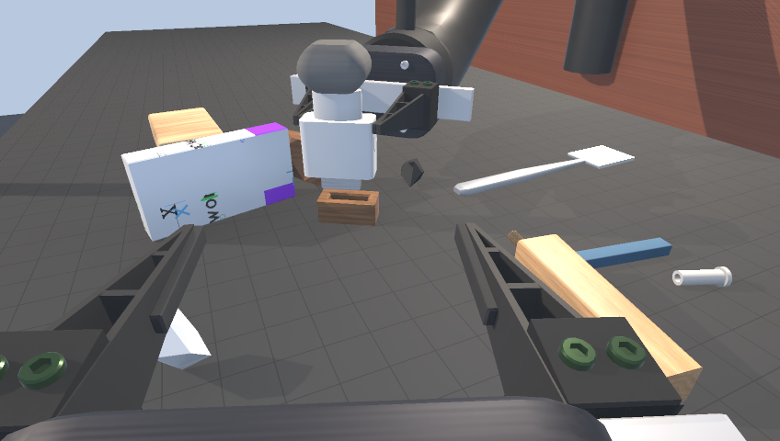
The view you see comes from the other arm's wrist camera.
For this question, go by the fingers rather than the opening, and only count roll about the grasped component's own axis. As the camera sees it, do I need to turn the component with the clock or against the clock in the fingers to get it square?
with
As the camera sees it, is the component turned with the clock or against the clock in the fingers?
against
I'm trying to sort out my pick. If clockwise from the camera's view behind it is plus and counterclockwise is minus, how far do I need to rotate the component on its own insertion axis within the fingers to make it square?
13°
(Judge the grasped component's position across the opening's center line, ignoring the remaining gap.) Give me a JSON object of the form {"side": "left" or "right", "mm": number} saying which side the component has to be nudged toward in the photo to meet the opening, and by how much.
{"side": "right", "mm": 3.5}
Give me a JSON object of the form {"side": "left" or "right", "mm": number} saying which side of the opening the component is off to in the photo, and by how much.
{"side": "left", "mm": 3.5}
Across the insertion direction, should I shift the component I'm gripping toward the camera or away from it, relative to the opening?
I should shift it away from the camera.
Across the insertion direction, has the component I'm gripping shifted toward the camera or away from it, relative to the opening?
It has shifted toward the camera.
